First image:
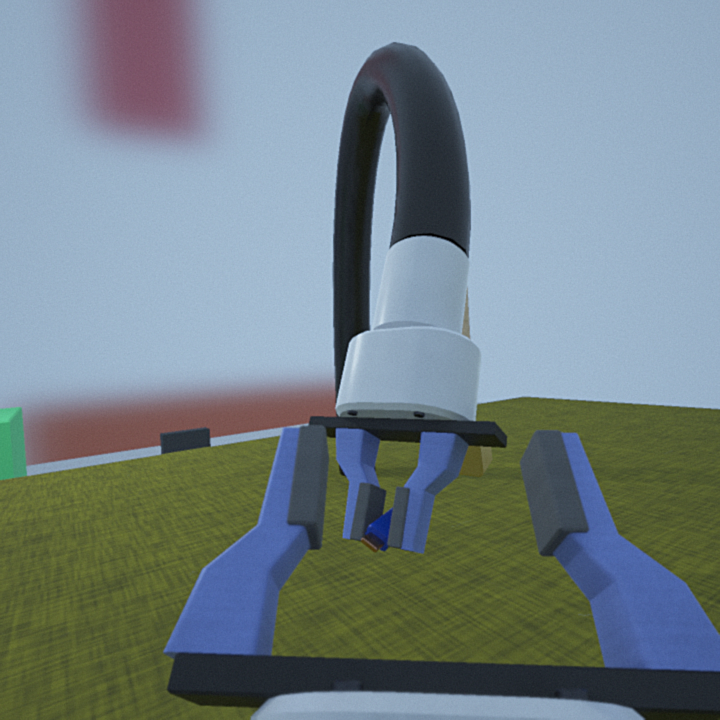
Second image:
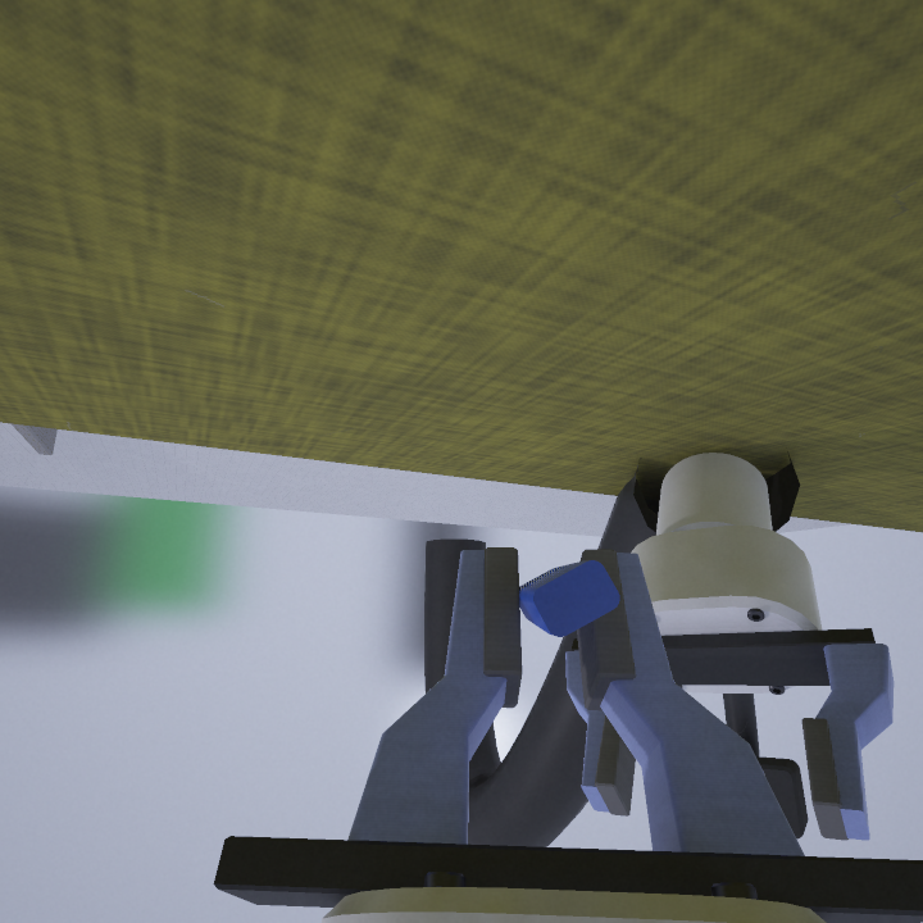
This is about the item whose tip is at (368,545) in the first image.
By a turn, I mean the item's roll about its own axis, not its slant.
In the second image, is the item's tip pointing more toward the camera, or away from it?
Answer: Away

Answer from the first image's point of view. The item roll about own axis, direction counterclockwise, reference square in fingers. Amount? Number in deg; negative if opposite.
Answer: -29

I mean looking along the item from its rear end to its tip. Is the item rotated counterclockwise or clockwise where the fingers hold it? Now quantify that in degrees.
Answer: 29 degrees counterclockwise

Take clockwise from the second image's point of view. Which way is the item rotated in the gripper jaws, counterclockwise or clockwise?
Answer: Counterclockwise

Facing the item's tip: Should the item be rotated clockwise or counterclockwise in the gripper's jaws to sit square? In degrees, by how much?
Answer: 29 degrees counterclockwise
